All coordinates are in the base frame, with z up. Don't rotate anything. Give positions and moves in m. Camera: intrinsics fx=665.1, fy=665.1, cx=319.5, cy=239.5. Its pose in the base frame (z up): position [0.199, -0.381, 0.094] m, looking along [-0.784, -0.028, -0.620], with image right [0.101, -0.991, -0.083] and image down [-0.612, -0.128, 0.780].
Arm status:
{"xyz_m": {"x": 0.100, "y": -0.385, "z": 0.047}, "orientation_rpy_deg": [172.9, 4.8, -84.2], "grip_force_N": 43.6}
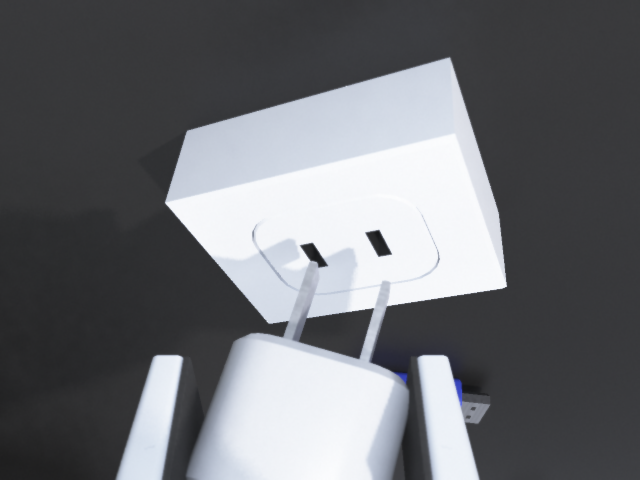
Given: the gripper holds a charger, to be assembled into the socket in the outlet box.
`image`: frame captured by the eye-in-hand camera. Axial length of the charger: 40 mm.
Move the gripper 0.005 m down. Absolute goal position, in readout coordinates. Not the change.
{"x": 0.100, "y": -0.385, "z": 0.042}
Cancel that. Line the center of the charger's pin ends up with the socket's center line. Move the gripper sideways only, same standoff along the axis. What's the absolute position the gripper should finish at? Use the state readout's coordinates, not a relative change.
{"x": 0.097, "y": -0.384, "z": 0.047}
